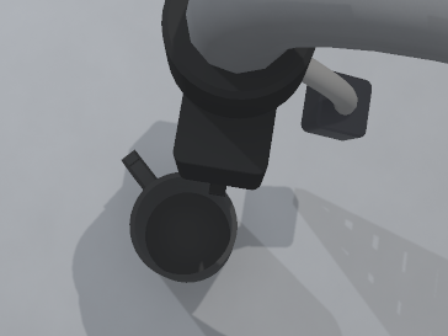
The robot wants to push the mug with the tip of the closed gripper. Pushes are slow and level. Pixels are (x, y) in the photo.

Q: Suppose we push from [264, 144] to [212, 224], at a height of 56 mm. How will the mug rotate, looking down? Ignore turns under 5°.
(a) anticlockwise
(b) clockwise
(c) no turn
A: b
